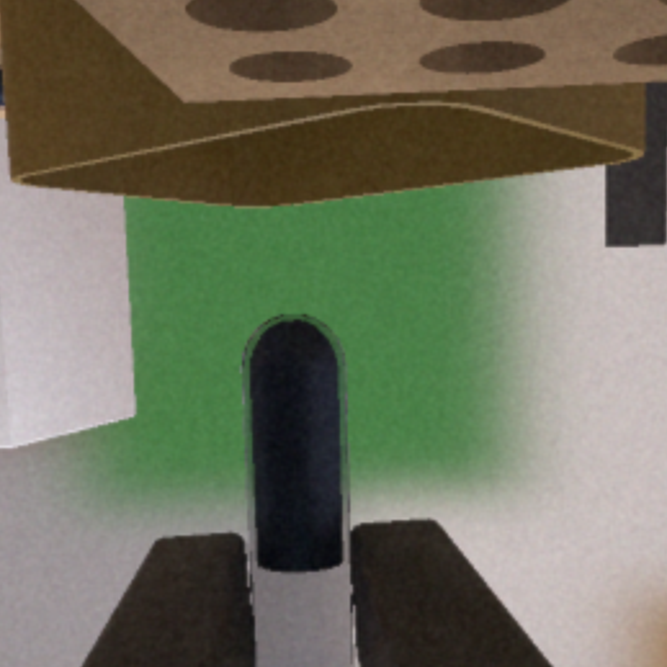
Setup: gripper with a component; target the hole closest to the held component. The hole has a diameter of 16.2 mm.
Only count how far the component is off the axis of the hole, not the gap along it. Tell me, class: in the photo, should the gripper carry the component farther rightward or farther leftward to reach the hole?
It should carry it farther rightward.
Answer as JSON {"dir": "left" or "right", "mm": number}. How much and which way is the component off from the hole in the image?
{"dir": "left", "mm": 0.9}
